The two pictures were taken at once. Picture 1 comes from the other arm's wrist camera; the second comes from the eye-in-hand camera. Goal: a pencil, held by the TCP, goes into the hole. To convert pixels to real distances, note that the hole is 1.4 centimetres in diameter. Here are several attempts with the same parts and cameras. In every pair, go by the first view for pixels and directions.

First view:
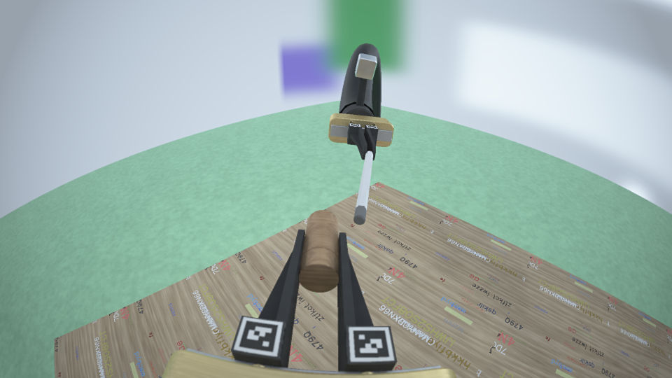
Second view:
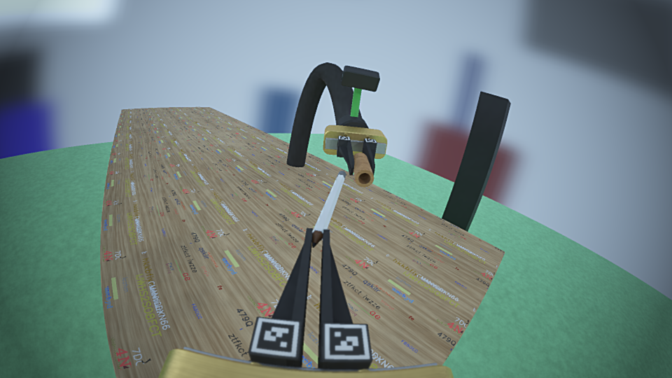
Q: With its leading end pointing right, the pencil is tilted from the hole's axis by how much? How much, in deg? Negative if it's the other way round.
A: -10.4
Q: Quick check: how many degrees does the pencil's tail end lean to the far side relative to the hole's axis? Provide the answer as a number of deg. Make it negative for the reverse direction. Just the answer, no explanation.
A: -4.7
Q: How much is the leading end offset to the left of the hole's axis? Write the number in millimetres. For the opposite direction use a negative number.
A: -26
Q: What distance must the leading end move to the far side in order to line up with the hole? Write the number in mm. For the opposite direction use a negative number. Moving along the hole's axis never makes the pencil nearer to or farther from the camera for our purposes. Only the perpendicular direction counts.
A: 0
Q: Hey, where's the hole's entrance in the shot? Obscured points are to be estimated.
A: (322,223)
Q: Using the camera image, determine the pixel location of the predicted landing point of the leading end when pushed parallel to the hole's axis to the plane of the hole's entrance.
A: (359,221)
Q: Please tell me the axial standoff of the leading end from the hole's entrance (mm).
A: 1 mm

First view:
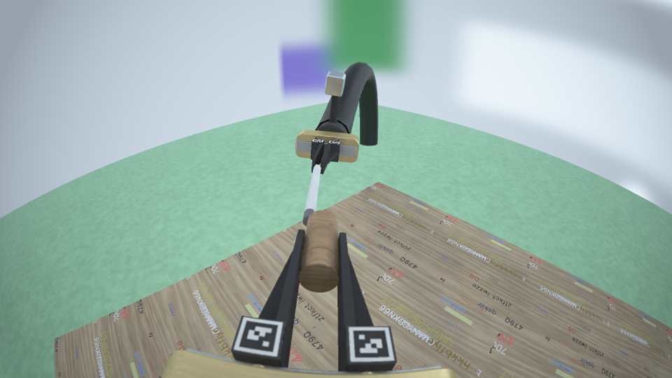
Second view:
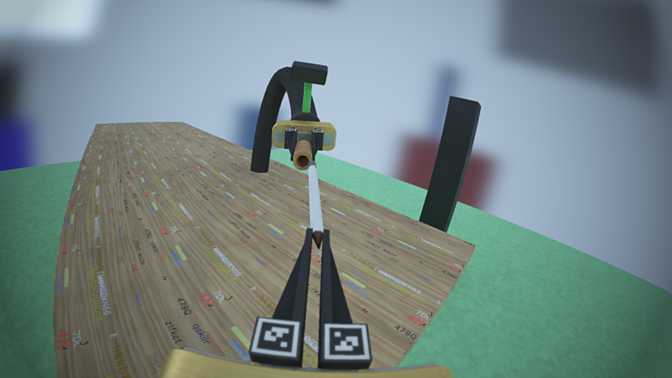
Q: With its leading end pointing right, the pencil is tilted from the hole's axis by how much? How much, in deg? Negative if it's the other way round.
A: 0.4
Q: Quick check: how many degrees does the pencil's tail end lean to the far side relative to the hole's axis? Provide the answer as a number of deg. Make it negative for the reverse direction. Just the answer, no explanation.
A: 1.8
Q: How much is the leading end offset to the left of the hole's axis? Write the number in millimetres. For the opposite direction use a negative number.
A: 10
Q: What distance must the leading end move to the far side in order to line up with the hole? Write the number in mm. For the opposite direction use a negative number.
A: -2
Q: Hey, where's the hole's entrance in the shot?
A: (322,223)
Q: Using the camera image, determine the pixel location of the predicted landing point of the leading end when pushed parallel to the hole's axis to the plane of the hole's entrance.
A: (307,224)
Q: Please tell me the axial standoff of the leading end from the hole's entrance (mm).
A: 3 mm
